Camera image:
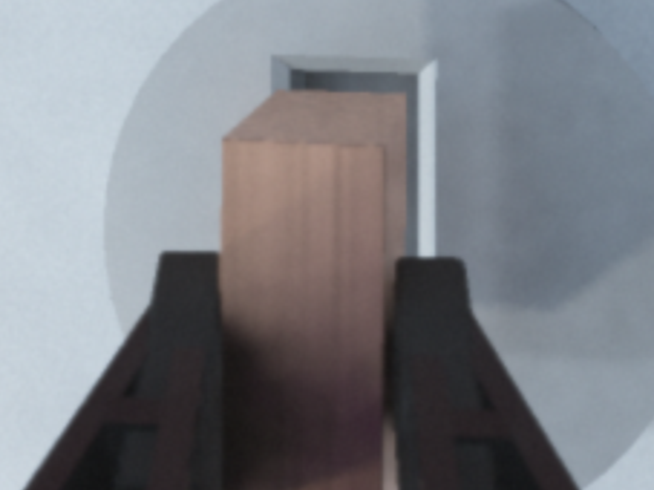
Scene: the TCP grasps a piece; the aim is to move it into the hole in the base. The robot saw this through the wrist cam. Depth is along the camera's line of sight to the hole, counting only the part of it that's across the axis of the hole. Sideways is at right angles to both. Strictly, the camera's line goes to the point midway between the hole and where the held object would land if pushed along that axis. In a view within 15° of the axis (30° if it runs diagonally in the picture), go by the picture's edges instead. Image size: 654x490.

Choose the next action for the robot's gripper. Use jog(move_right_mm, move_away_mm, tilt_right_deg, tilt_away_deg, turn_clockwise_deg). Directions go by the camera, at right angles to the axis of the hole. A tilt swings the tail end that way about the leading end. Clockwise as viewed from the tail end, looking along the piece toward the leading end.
jog(0.1, 0.0, 0, 0, 0)
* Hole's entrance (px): x=351, y=244
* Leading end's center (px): x=340, y=269
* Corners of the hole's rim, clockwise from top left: x=287, y=71, x=418, y=75, x=417, y=420, x=286, y=409
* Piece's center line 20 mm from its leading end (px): x=318, y=325
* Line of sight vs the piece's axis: 17°
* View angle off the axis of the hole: 15°
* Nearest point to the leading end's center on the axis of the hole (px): x=341, y=269
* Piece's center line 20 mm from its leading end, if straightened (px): x=317, y=325
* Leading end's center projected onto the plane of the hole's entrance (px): x=350, y=244
